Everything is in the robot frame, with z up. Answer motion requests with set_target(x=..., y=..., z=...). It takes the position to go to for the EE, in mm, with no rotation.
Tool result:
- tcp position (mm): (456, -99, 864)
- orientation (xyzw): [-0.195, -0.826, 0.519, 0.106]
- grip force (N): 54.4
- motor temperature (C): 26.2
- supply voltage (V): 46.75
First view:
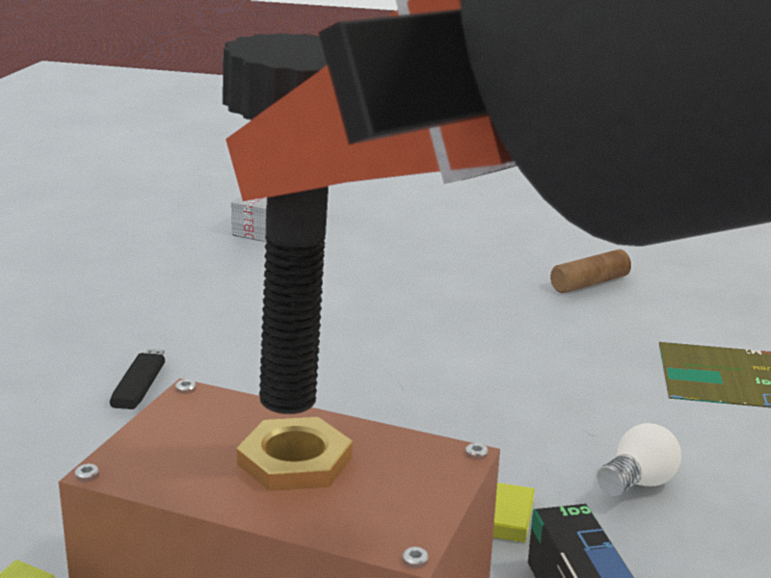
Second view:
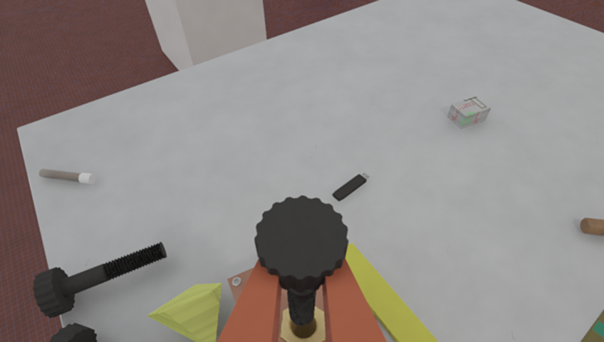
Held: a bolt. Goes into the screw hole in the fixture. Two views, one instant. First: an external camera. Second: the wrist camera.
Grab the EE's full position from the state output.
(456, -99, 864)

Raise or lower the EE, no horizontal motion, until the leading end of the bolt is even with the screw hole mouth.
set_target(x=456, y=-99, z=851)
